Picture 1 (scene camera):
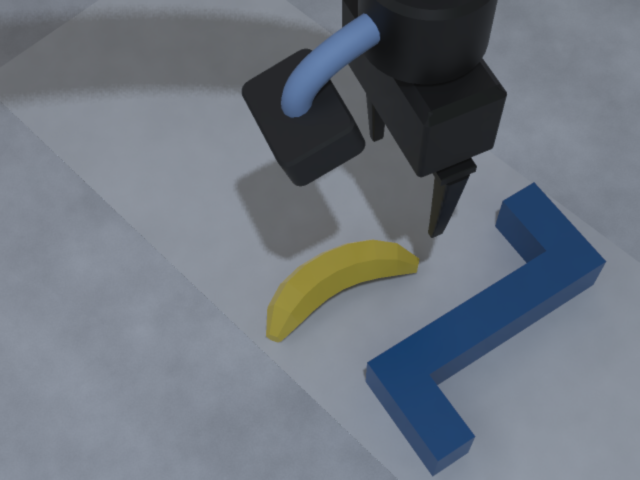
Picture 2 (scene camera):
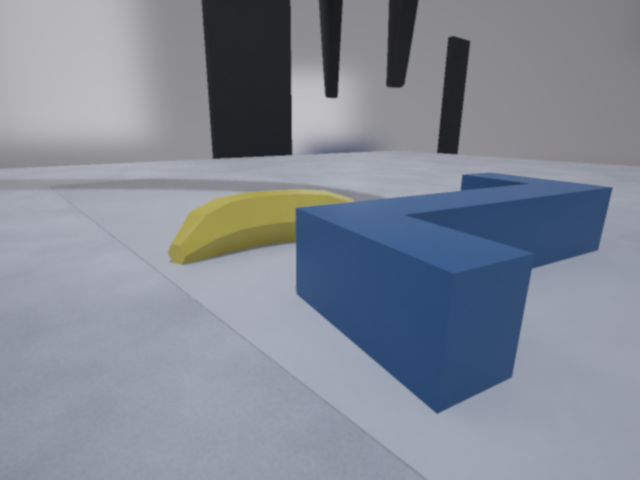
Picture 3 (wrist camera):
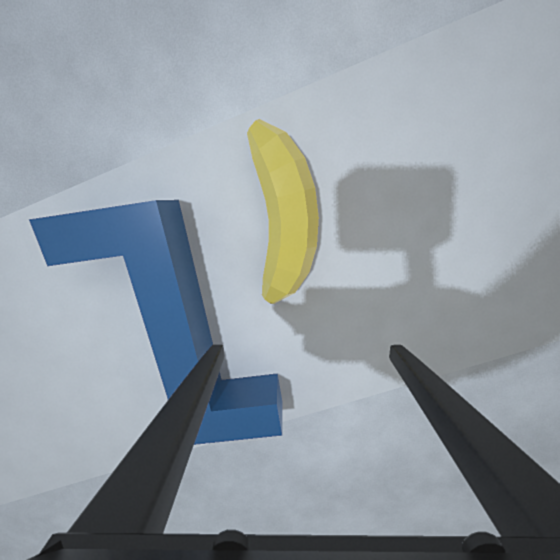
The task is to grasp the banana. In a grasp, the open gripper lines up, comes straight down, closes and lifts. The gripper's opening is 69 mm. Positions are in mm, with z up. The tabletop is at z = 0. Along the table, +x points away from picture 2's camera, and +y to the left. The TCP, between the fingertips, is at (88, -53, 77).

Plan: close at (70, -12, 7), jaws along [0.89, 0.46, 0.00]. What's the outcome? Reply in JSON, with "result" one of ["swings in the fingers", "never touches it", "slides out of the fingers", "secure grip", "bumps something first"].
{"result": "secure grip"}
